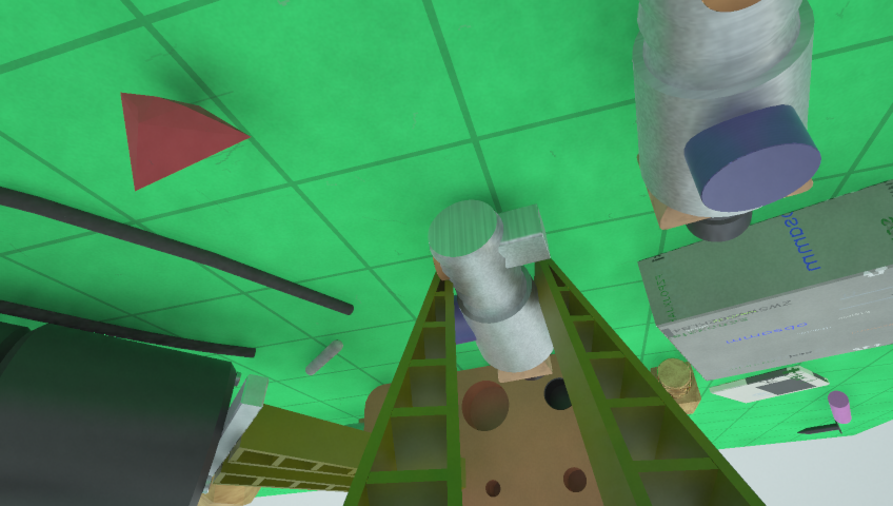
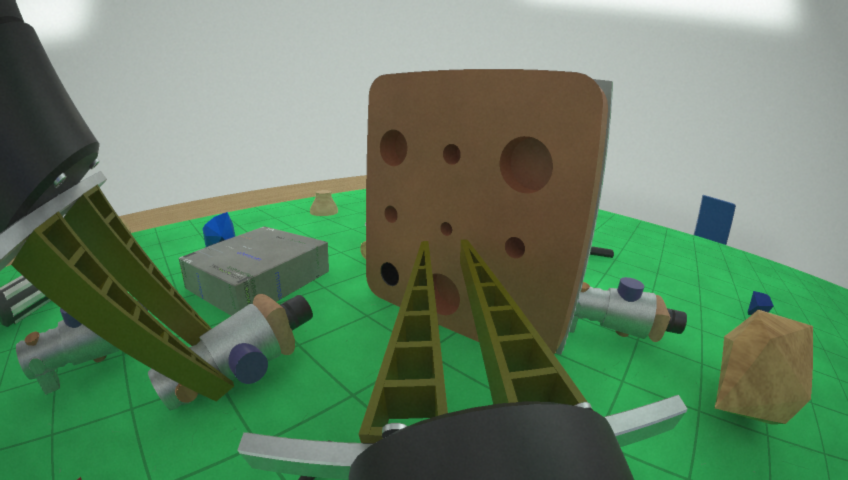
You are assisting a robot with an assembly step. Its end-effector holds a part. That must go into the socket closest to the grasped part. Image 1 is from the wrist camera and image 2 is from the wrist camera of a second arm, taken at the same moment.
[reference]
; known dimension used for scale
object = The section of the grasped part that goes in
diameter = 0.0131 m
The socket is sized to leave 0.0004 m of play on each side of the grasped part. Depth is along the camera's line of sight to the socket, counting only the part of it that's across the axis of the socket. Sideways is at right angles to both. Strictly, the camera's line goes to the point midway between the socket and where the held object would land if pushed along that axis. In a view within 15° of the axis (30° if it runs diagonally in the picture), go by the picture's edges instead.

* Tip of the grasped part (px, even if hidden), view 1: (532, 364)
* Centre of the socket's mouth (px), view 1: (559, 393)
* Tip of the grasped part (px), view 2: (305, 306)
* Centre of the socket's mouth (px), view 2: (389, 274)
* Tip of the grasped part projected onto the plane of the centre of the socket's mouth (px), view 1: (561, 399)
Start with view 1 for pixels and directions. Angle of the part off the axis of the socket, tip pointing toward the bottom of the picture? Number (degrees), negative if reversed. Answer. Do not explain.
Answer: +9
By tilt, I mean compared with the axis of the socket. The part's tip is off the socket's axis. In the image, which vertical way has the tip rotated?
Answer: Down
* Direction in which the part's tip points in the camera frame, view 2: [0.64, -0.37, 0.68]
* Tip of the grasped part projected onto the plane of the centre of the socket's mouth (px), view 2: (389, 270)
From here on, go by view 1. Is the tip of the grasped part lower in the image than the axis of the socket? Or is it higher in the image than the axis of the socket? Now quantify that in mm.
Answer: Lower, 3 mm
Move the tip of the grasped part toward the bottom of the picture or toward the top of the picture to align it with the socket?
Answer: Up
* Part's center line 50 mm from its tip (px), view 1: (494, 290)
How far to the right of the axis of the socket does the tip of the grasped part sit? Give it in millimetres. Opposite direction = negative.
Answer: 0
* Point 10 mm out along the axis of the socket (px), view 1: (555, 388)
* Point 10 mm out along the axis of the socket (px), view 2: (377, 279)
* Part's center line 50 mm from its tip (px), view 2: (214, 359)
